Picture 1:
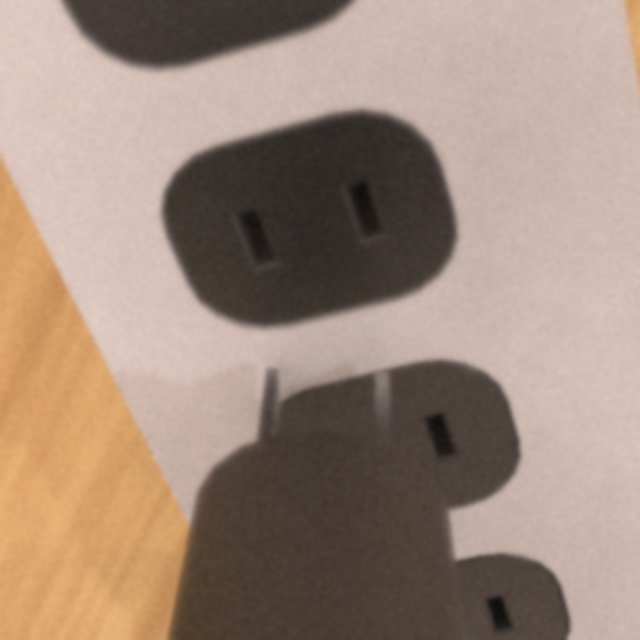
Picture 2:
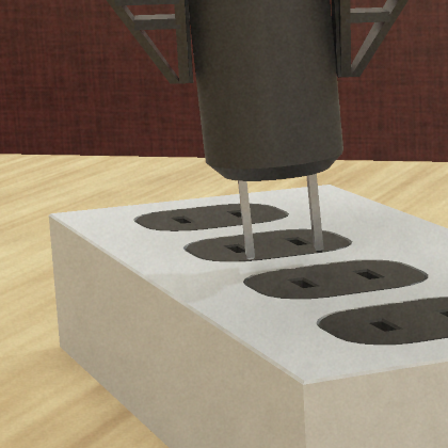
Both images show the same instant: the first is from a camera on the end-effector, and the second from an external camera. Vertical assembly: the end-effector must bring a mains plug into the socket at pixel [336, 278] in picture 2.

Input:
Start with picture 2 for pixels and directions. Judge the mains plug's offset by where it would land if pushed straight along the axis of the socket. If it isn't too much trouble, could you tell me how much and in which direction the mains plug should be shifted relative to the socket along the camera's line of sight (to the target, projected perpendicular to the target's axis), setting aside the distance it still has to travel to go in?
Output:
11.9 mm toward the camera
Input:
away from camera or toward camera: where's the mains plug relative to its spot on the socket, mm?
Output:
away from camera, 11.9 mm
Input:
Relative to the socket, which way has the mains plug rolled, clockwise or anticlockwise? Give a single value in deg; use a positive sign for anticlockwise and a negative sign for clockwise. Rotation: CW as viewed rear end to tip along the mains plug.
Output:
-17
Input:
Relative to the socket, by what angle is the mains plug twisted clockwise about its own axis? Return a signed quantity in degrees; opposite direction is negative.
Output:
+17
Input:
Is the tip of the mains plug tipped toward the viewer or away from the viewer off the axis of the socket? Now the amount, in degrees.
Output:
Away, 1 degree
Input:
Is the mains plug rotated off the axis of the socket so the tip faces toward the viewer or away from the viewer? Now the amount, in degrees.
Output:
Away, 1 degree
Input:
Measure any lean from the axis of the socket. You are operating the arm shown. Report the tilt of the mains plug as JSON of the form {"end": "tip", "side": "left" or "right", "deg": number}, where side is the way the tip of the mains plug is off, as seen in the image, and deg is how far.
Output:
{"end": "tip", "side": "right", "deg": 3}
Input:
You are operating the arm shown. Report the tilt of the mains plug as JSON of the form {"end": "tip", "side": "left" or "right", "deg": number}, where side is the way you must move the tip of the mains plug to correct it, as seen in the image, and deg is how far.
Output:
{"end": "tip", "side": "left", "deg": 3}
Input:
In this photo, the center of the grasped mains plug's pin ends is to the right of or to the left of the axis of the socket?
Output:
Left
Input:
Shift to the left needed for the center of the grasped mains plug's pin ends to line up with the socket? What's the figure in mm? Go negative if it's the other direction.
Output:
-9.2
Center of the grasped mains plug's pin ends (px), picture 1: (327, 388)
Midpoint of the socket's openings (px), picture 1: (391, 449)
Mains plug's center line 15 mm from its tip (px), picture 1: (322, 499)
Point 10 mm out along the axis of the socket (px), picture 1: (399, 519)
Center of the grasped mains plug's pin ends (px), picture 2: (284, 252)
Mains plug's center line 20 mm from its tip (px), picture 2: (273, 146)
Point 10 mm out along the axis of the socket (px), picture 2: (333, 224)
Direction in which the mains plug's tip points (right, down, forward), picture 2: [0.07, 0.96, 0.26]
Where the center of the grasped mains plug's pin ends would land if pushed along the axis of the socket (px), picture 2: (285, 266)
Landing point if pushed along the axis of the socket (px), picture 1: (326, 372)
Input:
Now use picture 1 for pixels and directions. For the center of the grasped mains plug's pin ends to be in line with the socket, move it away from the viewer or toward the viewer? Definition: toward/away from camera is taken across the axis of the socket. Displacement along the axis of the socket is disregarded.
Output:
Away
